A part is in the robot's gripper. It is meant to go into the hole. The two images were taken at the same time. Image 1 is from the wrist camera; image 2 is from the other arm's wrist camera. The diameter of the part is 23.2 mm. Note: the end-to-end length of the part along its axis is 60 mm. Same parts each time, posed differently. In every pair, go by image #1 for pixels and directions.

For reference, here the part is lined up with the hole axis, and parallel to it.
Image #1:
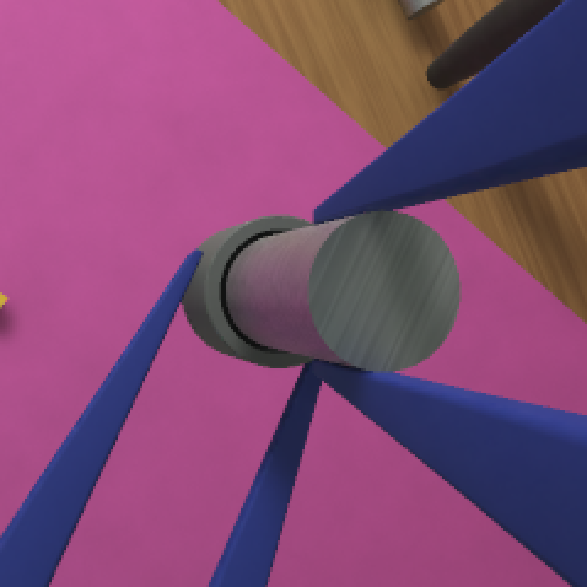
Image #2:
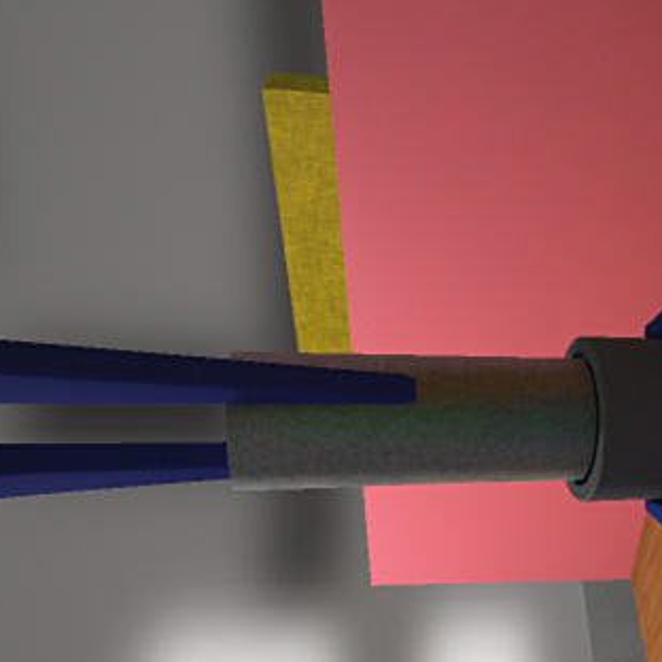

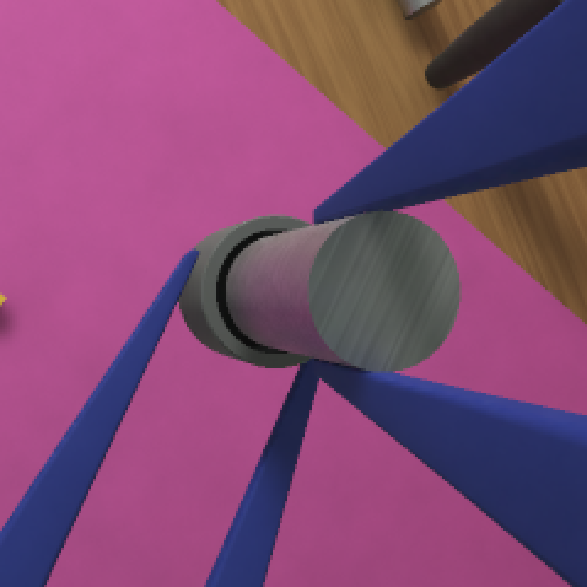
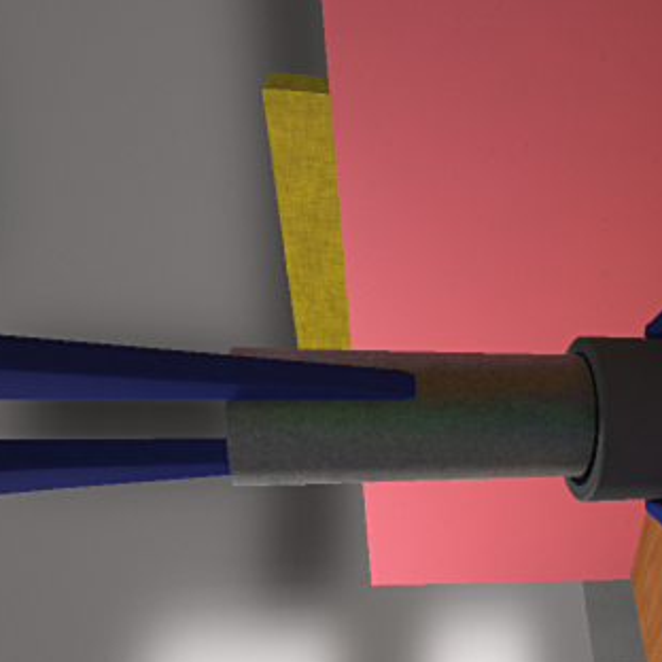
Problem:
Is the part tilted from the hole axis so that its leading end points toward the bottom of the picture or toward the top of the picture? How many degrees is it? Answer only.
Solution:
0.0°

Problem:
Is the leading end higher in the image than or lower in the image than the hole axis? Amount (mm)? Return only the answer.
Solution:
0.0 mm

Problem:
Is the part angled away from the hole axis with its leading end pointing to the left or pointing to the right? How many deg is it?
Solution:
0.0°

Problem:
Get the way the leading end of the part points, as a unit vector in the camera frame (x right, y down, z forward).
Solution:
[-0.24, -0.02, 0.97]

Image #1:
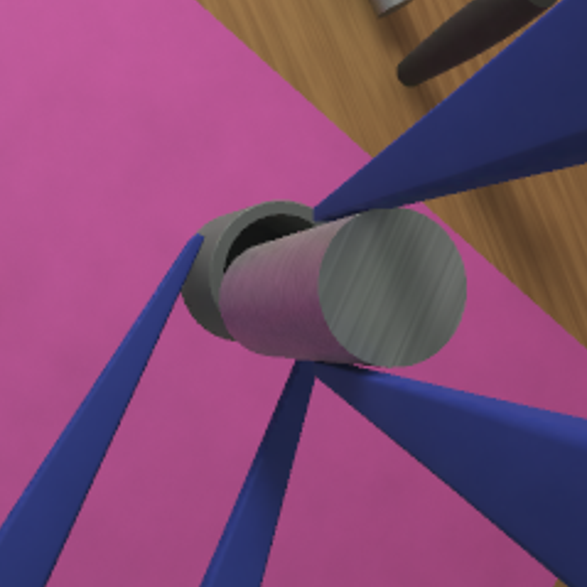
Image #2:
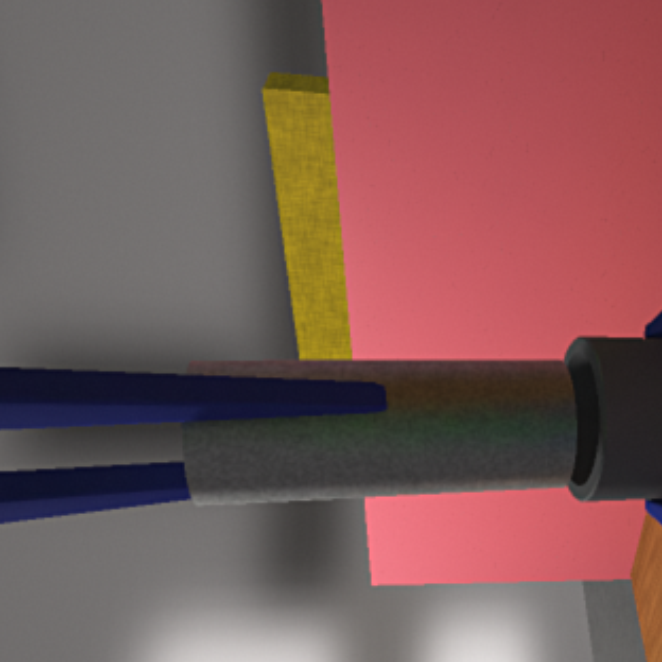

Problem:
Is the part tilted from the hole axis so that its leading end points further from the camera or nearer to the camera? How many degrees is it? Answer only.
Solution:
0.0°

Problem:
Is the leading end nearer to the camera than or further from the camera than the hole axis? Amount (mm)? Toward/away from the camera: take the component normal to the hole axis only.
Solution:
3.6 mm nearer

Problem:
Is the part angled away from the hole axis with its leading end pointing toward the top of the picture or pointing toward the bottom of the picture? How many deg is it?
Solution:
2.2° down

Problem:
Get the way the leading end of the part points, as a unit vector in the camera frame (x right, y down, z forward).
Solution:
[-0.28, 0.02, 0.96]

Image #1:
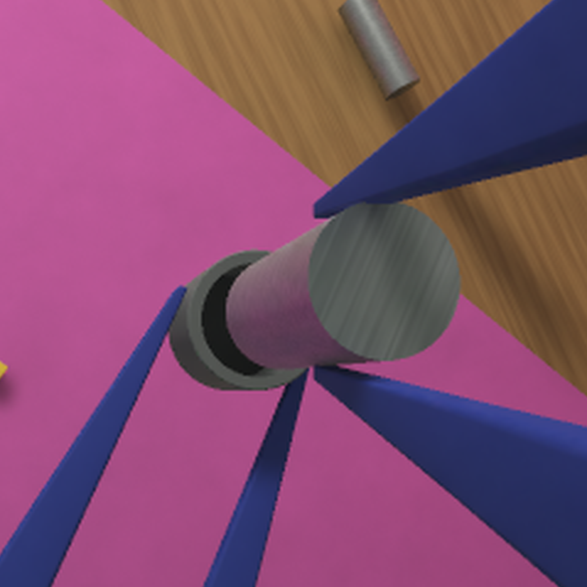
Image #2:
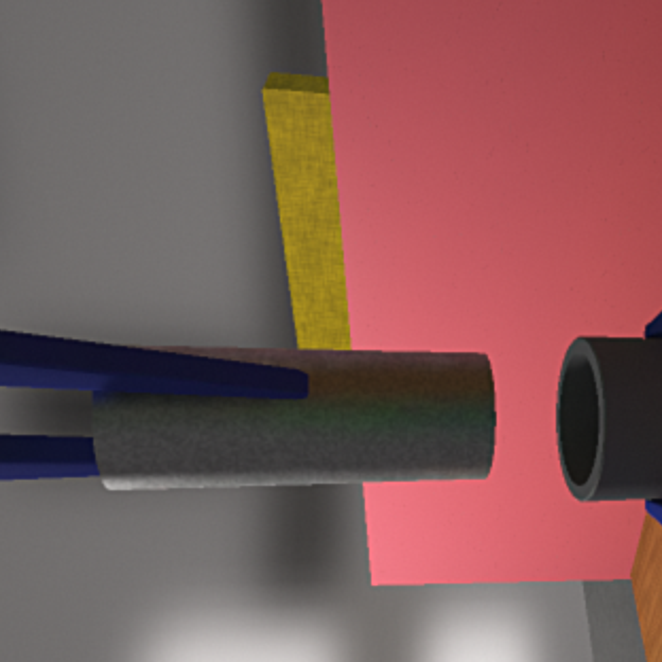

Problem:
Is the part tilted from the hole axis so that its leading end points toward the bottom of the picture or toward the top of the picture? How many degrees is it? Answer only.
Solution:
0.0°

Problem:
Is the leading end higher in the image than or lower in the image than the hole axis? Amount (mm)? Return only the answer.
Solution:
0.0 mm

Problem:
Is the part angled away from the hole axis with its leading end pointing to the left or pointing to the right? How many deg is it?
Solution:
0.0°

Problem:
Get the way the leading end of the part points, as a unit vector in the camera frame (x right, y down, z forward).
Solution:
[-0.24, 0.09, 0.97]
